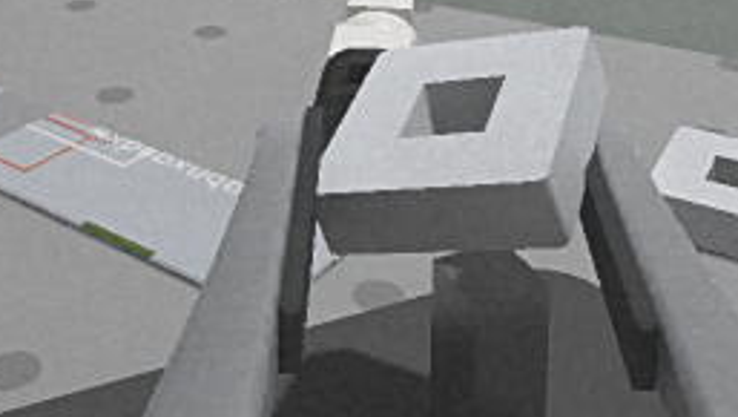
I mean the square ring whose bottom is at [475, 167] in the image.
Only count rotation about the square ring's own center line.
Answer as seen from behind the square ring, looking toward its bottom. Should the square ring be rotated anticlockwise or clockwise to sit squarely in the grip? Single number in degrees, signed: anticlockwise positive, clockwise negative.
+19

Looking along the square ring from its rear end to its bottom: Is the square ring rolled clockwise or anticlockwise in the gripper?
Clockwise
